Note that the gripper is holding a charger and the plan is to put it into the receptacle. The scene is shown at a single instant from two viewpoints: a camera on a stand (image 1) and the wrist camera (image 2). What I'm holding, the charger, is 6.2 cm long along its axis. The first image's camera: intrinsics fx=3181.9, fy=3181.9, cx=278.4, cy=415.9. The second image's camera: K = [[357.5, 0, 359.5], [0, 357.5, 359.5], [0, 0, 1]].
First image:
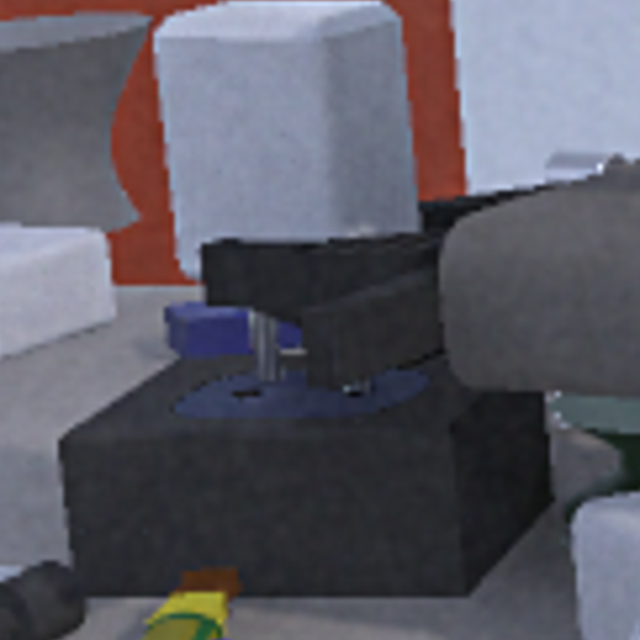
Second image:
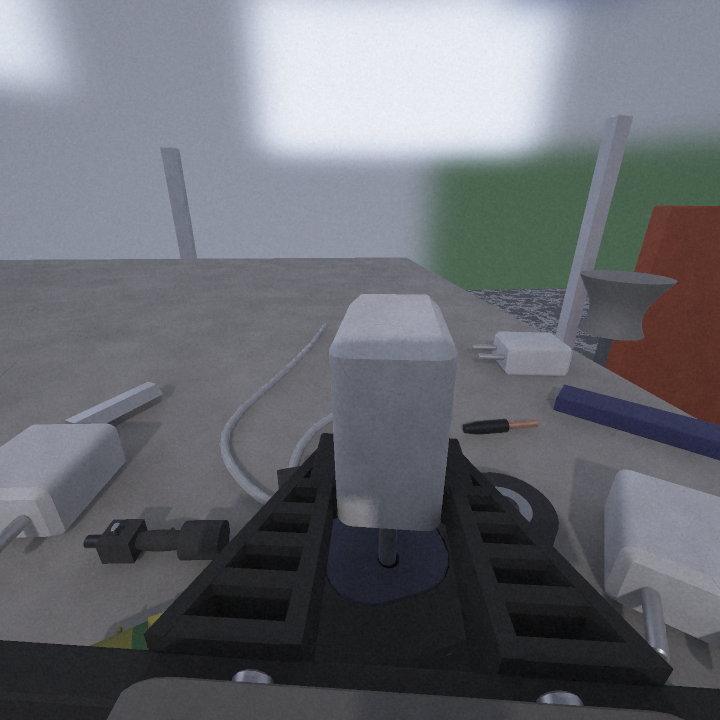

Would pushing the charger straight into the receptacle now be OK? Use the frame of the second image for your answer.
No. Roll the charger 21° anticlockwise, as seen from its top. Move the charger 3.2 mm to the left. Then push it straight in.
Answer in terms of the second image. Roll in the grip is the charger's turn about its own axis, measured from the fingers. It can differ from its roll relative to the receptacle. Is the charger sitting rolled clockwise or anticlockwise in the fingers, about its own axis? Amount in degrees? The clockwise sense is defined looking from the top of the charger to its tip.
Clockwise, 2°
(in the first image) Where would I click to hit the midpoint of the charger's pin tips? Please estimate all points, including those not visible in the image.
(313, 386)
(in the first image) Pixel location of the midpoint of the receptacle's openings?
(301, 392)
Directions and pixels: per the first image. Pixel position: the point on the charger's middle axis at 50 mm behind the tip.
(281, 82)
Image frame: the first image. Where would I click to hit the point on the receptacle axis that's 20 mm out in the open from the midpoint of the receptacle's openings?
(289, 271)
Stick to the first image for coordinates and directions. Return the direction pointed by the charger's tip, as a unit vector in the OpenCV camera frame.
[0.10, 0.96, 0.25]
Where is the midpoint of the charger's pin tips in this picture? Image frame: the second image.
(388, 527)
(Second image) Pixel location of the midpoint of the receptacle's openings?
(376, 528)
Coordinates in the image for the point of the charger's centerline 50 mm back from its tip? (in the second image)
(392, 363)
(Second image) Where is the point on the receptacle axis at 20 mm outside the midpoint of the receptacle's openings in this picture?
(378, 470)
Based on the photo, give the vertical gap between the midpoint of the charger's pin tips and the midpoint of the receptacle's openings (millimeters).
0.3 mm
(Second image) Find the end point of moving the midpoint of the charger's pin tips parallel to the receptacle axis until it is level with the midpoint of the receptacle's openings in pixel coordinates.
(388, 528)
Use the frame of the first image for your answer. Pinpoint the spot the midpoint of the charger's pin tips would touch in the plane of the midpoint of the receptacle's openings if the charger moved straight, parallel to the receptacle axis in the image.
(313, 388)
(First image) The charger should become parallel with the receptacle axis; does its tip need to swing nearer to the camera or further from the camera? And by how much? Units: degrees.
Nearer, 1°
